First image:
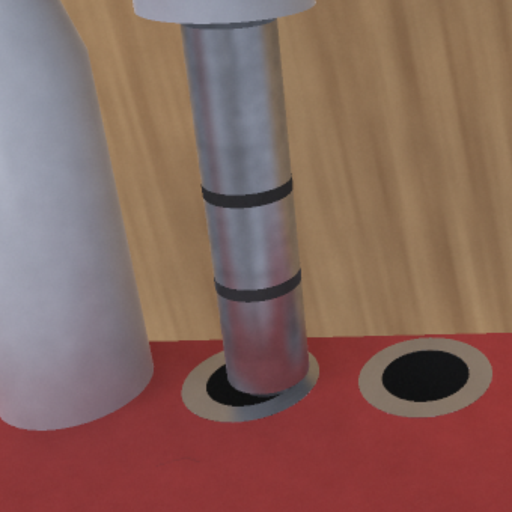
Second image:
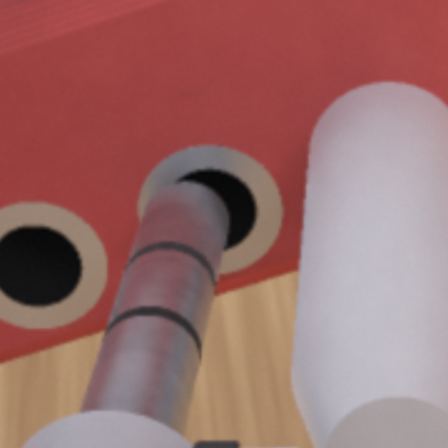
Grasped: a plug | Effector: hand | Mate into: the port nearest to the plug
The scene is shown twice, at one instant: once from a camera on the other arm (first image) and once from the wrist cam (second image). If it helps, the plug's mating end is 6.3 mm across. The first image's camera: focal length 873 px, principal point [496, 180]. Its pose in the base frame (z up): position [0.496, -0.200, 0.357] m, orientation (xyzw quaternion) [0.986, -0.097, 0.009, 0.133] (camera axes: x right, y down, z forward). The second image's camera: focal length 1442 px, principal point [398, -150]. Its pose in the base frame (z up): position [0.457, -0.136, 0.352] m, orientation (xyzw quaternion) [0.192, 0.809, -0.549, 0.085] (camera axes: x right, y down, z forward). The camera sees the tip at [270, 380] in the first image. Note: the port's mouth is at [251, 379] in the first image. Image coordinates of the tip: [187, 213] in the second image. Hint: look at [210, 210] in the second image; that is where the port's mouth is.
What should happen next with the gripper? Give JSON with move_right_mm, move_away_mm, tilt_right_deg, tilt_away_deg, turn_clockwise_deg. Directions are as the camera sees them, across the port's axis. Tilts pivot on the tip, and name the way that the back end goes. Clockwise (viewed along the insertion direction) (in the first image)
{"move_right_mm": -1.4, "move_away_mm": 0.9, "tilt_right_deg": -2, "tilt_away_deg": 0, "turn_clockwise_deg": 0}
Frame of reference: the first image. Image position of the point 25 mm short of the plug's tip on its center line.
[235, 77]
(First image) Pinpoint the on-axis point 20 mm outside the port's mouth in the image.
[214, 147]
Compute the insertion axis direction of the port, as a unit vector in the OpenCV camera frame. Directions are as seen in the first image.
[0.02, 0.92, 0.39]
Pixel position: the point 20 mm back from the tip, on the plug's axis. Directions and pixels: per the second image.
[142, 384]
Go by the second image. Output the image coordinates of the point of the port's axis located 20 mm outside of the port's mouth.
[176, 375]
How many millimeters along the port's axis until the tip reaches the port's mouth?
0.2 mm
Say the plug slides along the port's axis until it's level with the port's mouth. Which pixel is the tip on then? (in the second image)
[188, 212]
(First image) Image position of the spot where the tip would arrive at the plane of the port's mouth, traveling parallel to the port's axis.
[270, 382]
